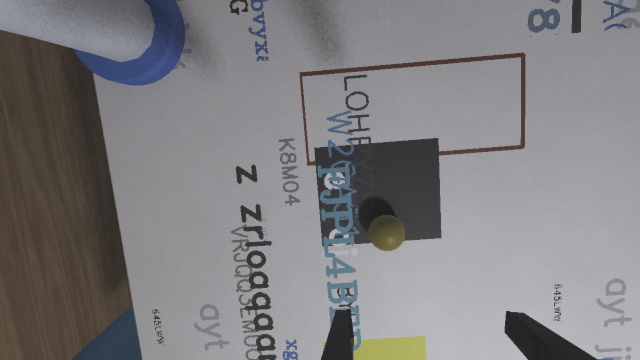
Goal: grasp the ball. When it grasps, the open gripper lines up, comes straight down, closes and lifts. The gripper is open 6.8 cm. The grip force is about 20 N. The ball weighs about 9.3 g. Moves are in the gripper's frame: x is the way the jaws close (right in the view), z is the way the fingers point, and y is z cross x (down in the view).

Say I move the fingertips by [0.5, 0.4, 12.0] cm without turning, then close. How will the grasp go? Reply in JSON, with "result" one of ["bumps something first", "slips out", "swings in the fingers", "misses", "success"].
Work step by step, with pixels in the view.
Open fingertips: [348, 240] and [434, 241]
Their height above the table: 4.0 cm
Way in: clear.
Between the pads: nothing. They close 0.9 cm short of it.
Answer: {"result": "misses"}

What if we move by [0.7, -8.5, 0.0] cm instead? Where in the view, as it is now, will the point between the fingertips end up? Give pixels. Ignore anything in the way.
[454, 127]

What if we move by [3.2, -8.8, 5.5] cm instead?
[463, 121]

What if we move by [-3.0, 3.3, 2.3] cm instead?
[354, 352]

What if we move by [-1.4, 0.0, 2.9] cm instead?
[385, 289]
